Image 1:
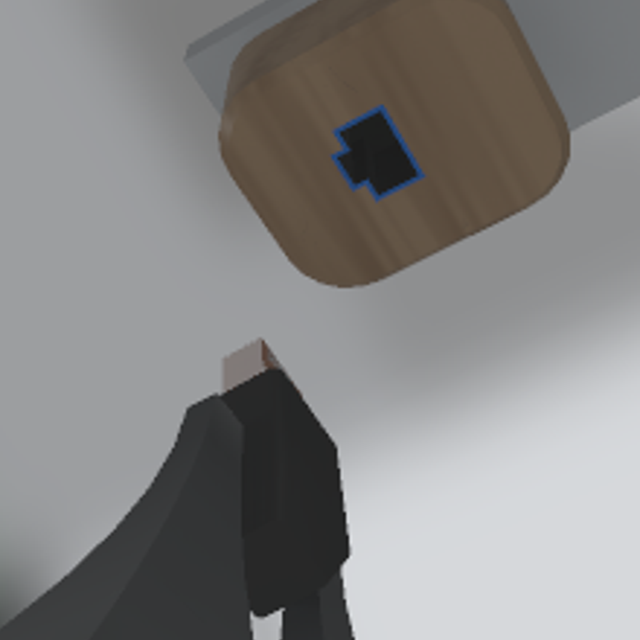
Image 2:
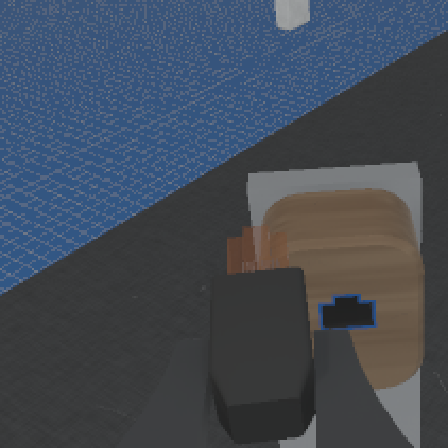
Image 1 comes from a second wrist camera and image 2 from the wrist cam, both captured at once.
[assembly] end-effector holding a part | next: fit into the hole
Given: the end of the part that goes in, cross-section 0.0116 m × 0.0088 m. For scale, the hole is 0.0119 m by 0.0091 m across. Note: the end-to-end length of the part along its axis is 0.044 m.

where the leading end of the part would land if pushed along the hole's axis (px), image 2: (260, 212)
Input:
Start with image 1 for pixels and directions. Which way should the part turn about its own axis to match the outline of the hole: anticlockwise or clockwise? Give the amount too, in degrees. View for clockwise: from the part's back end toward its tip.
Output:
0°
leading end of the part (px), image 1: (263, 375)
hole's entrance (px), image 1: (379, 154)
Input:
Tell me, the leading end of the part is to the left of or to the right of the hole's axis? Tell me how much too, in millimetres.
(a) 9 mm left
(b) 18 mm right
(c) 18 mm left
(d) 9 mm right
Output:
c
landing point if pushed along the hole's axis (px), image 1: (266, 326)
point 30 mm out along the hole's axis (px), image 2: (356, 409)
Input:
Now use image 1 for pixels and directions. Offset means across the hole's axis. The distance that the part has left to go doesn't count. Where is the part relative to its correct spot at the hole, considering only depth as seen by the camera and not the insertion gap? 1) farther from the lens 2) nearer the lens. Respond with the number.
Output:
1
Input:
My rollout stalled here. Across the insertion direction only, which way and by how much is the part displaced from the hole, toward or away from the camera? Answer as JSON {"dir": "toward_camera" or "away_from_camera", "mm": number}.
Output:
{"dir": "away_from_camera", "mm": 30}
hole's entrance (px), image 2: (347, 315)
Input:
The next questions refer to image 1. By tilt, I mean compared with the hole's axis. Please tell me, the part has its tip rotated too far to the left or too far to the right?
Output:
Too far to the left.
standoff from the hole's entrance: 13 mm
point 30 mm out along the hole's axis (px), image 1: (392, 256)
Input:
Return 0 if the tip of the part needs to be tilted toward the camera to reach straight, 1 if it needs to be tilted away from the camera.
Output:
0
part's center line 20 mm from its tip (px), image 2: (261, 316)
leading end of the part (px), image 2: (258, 246)
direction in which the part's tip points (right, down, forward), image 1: [-0.09, -0.42, 0.90]
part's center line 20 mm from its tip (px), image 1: (265, 451)
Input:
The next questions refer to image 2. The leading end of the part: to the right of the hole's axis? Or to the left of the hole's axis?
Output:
left
